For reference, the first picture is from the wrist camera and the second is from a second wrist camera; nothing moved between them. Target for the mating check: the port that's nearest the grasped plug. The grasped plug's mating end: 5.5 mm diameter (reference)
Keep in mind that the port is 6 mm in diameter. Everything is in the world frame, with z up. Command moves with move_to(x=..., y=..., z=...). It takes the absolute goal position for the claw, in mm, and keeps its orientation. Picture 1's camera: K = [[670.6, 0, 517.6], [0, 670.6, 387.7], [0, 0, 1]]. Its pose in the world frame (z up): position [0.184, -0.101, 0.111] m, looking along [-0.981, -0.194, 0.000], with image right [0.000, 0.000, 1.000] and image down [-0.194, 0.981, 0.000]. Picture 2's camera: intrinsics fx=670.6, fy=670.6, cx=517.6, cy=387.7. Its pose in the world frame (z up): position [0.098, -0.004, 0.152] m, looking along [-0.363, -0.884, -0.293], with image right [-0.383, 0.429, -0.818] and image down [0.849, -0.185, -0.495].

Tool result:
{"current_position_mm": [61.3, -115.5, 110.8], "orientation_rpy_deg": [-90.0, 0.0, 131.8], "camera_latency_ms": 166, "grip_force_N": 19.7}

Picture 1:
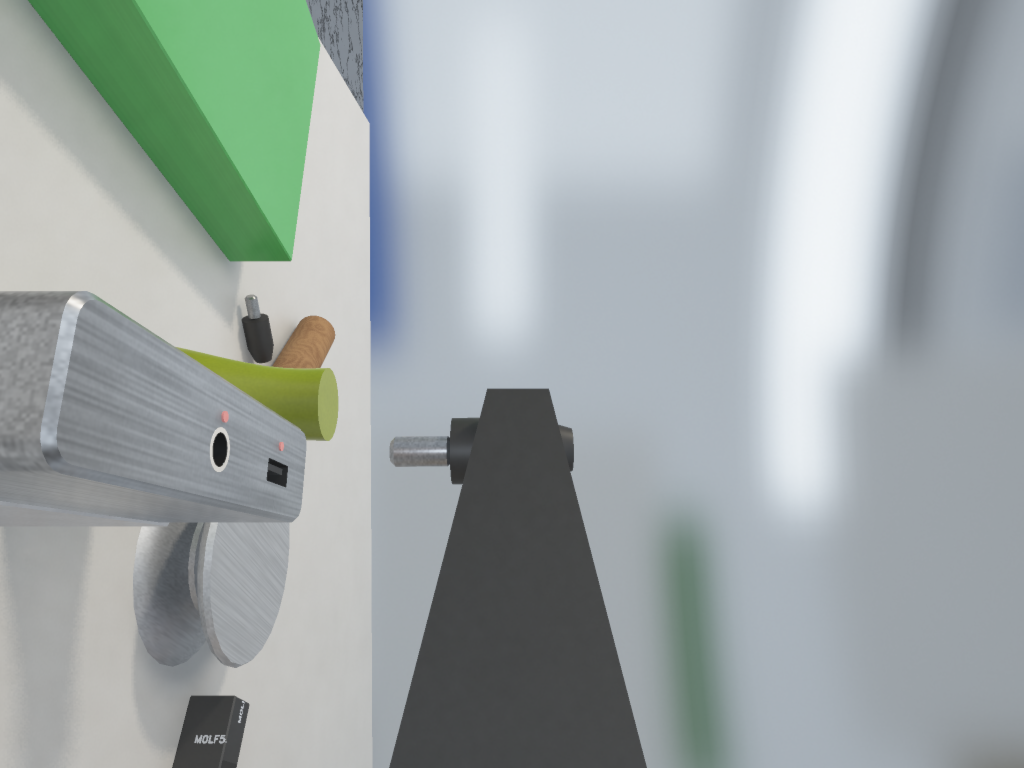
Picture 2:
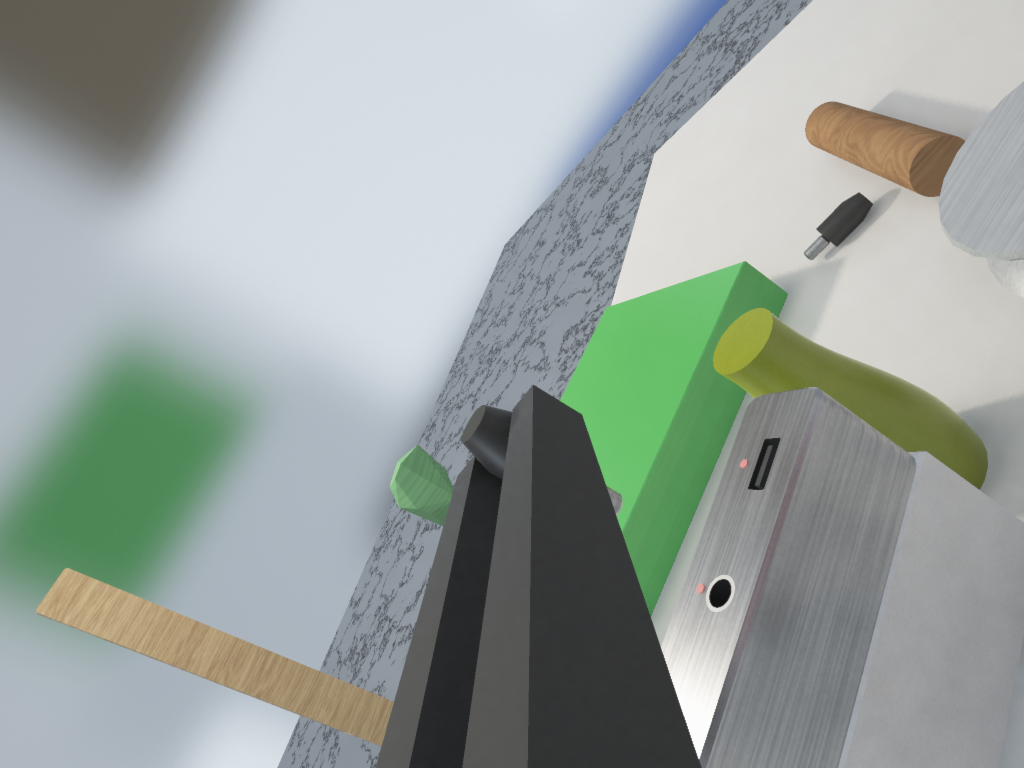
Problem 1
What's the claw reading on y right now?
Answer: -115.5

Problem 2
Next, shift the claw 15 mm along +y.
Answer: move_to(x=61.3, y=-100.5, z=110.8)
